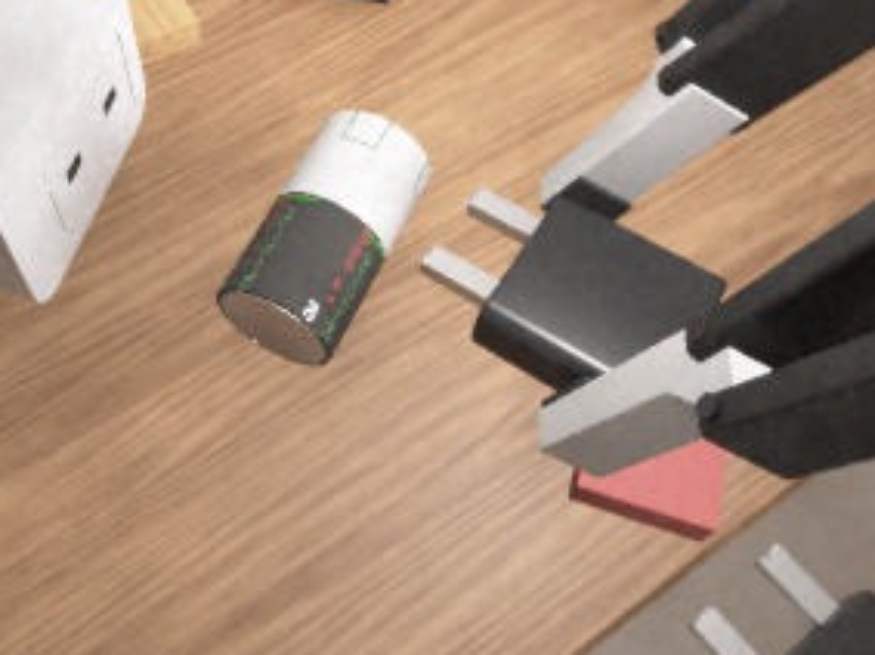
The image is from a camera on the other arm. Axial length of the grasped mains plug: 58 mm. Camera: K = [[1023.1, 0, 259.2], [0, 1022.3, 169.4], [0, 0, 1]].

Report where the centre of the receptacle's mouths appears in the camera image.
[92, 133]

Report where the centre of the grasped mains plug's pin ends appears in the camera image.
[449, 228]

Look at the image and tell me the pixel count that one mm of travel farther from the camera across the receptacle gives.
1.5

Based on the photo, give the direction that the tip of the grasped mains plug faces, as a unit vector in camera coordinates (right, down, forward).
[-0.81, -0.46, 0.35]

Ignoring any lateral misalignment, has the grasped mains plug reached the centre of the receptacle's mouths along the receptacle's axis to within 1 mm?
no

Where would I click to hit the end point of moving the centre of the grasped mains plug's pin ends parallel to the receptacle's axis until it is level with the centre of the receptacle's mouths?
[91, 131]

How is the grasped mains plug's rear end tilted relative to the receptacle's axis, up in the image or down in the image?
down

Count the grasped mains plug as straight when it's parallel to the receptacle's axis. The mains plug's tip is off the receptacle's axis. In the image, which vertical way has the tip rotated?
Up

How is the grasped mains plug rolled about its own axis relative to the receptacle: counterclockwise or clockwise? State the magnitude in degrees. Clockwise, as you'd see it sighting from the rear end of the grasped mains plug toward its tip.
clockwise, 10 deg

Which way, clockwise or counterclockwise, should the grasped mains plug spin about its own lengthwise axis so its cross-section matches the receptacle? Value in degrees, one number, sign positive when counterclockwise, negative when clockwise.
10

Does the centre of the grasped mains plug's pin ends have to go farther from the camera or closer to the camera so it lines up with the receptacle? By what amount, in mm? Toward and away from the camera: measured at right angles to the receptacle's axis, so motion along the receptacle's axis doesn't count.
farther, 0.9 mm

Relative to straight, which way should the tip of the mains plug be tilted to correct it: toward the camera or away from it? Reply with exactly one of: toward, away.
toward
